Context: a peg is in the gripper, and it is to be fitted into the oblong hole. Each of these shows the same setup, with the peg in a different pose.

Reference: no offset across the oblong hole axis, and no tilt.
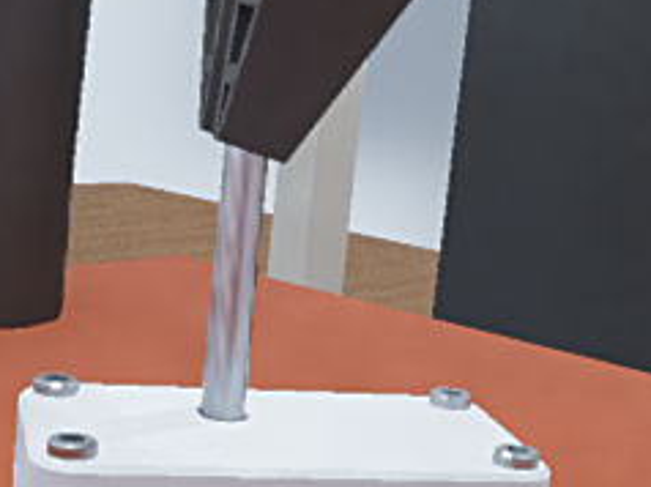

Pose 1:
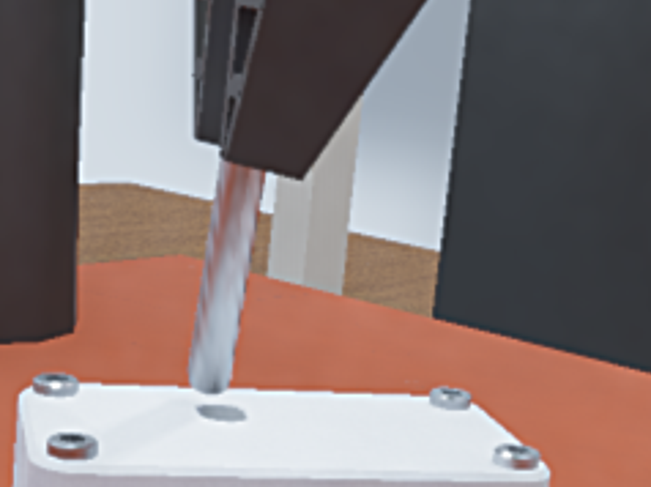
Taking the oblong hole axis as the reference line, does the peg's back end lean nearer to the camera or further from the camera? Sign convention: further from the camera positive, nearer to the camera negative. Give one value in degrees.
-25
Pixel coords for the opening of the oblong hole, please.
[222, 411]

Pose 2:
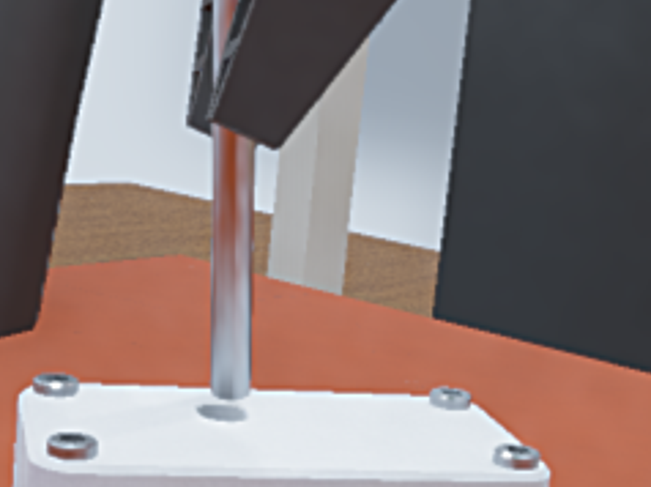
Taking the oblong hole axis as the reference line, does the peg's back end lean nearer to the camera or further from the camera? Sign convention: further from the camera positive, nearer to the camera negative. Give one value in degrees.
-10
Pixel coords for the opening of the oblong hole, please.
[222, 411]

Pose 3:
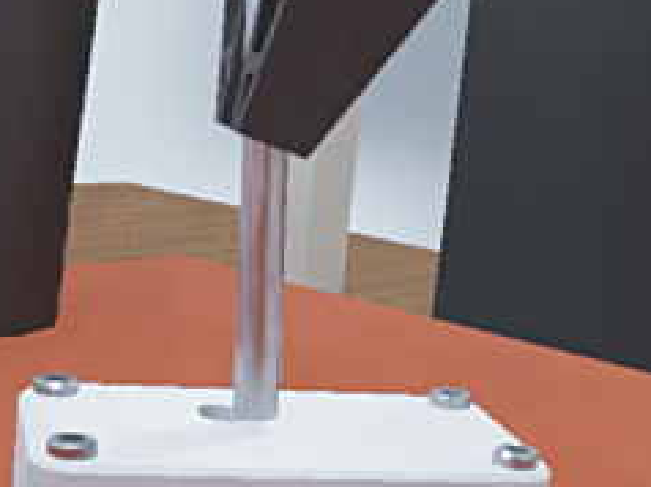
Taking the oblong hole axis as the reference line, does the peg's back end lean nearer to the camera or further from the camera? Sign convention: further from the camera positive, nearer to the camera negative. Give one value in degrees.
-3
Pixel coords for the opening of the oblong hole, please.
[222, 411]

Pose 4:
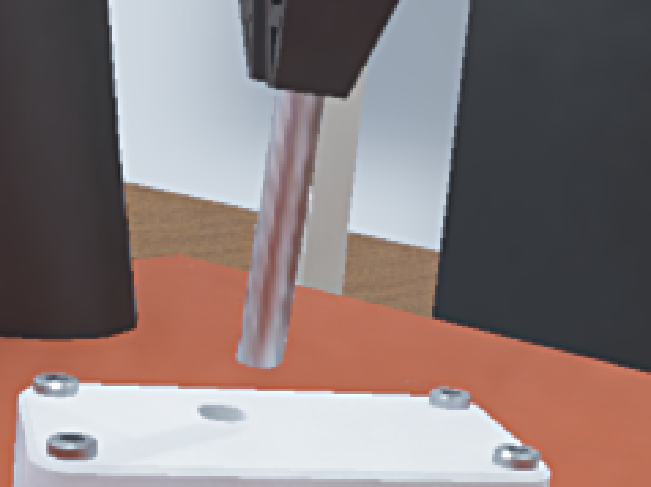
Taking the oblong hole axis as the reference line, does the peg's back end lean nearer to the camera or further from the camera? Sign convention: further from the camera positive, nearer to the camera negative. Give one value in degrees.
-4
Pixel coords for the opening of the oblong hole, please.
[222, 411]

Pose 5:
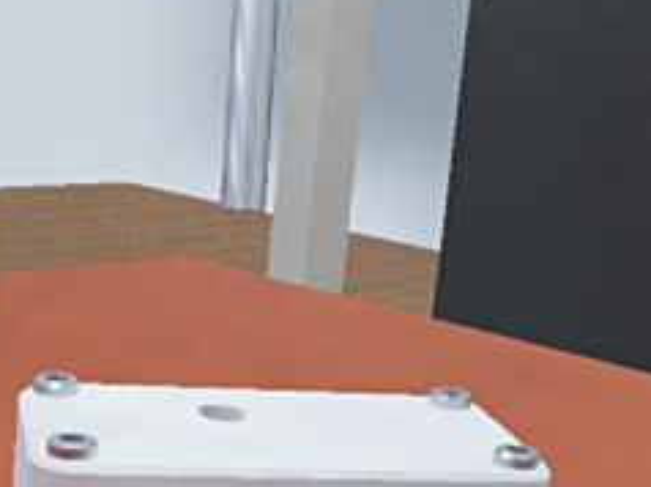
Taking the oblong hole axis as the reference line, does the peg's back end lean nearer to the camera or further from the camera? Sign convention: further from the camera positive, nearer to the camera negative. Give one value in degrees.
12
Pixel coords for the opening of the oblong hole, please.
[222, 411]

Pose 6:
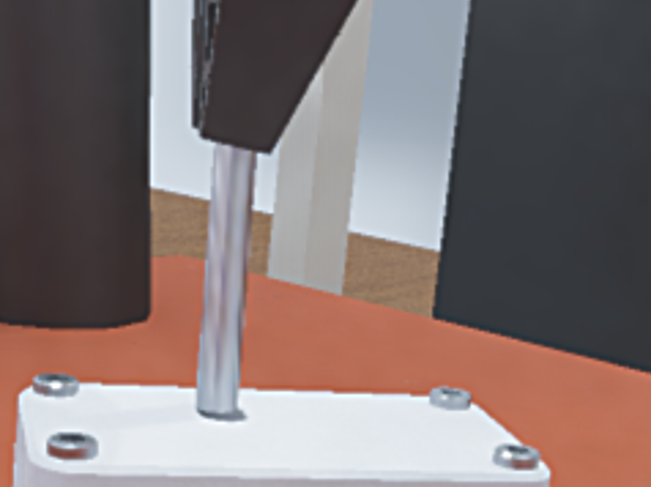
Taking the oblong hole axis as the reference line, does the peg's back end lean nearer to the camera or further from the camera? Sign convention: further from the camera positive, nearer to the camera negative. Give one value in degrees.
4
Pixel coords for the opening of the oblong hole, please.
[222, 411]

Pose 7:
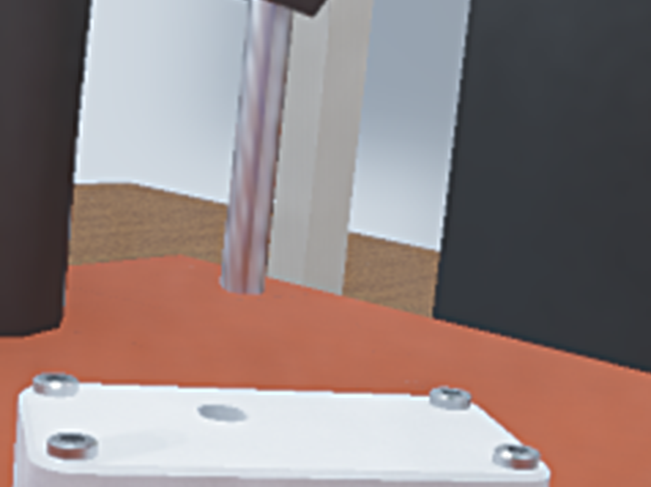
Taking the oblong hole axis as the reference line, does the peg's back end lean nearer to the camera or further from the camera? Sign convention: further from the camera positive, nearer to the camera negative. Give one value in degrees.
-2
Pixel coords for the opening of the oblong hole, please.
[222, 411]
